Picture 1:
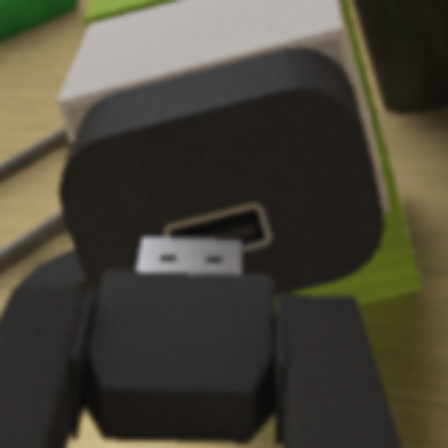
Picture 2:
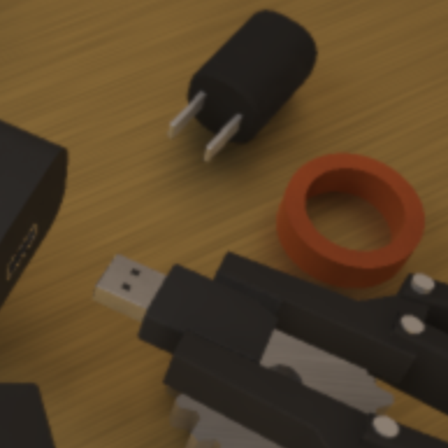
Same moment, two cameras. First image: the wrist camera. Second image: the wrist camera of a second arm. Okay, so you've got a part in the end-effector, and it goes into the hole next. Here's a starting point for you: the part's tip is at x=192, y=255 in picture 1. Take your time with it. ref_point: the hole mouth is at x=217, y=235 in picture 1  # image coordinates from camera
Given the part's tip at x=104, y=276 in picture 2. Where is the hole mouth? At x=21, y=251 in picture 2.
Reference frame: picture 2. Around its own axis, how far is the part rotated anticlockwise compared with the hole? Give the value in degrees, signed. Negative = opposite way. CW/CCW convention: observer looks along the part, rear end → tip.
-18
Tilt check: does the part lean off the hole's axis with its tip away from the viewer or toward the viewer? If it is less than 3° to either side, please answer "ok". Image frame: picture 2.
ok
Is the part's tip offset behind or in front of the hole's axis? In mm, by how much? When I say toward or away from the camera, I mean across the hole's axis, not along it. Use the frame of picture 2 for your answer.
In front, 6 mm
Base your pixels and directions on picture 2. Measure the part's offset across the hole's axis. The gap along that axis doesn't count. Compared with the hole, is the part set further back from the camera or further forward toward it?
Further forward
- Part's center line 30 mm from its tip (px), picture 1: x=180, y=382
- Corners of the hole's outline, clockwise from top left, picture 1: x=166, y=229, x=257, y=206, x=268, y=240, x=177, y=263
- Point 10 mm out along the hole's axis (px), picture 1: x=215, y=266
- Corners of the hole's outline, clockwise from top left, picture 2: x=34, y=224, x=34, y=237, x=7, y=279, x=7, y=267
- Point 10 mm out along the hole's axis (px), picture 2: x=60, y=270
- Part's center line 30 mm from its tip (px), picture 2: x=235, y=335
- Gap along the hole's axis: 20 mm
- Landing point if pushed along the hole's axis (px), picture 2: x=20, y=237
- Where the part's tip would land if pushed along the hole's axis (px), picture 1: x=199, y=191
